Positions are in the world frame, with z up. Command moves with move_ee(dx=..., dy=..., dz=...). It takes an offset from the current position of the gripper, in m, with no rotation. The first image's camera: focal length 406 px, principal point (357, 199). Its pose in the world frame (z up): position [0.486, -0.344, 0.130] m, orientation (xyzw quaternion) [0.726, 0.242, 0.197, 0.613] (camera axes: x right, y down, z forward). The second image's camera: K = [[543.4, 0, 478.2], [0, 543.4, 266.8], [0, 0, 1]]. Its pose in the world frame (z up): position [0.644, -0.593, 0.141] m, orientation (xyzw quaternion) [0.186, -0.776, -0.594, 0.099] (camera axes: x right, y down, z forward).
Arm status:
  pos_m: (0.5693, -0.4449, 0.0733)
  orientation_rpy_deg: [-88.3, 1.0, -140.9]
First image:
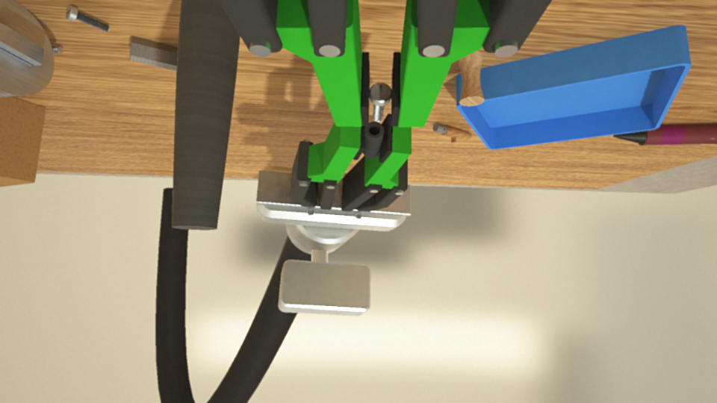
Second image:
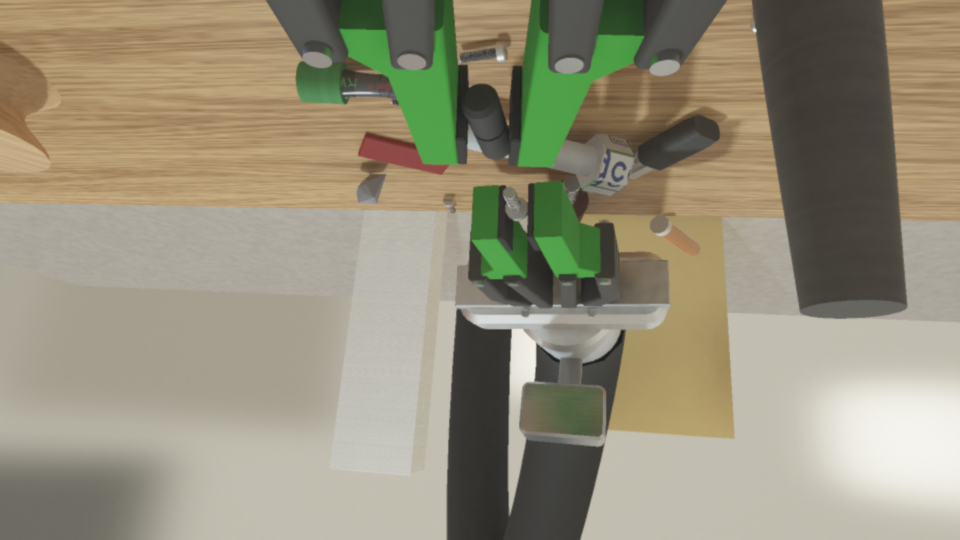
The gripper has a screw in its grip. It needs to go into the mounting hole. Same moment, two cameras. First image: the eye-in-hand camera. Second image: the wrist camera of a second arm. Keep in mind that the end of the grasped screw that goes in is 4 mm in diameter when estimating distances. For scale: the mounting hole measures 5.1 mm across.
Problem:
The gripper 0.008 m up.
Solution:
move_ee(dx=0.0000, dy=0.0000, dz=0.0080)

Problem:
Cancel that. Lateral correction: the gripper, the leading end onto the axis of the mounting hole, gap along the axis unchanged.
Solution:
move_ee(dx=0.0006, dy=-0.0002, dz=-0.0053)
